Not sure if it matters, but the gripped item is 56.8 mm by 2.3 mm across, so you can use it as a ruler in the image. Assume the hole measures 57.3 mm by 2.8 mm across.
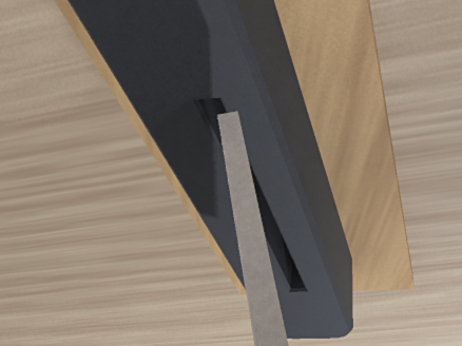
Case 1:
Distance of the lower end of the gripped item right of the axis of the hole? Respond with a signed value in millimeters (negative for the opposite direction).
-1.3
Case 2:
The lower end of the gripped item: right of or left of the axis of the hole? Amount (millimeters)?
left, 1.3 mm
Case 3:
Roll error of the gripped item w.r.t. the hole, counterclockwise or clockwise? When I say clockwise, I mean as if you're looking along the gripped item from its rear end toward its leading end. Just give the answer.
clockwise
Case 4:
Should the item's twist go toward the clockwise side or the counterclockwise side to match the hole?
counterclockwise
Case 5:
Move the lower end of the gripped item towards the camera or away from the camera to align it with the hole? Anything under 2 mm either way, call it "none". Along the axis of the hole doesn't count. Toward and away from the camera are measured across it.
away
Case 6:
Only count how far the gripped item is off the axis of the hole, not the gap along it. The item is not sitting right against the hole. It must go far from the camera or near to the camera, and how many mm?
Far from the camera, by 4.4 mm.
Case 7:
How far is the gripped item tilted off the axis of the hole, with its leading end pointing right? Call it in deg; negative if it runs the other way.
-15
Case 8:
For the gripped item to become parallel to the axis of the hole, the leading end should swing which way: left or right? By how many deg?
right, 15°
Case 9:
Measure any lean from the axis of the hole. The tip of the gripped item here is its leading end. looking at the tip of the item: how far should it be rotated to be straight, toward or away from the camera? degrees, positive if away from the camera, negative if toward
-11°
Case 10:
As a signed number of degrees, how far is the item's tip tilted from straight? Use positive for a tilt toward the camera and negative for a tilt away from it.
-11°
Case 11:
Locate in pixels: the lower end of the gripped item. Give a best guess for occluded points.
(249, 258)
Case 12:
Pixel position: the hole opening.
(262, 215)
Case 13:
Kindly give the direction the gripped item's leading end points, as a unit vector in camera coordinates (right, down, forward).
[-0.22, -0.58, 0.79]
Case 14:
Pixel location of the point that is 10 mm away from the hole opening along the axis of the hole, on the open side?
(256, 279)
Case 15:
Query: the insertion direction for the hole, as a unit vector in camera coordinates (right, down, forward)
[0.05, -0.71, 0.70]
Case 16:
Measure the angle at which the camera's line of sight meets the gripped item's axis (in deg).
56°
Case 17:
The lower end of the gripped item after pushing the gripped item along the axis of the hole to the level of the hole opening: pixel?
(255, 200)
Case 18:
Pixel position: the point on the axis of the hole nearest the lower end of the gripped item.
(256, 272)
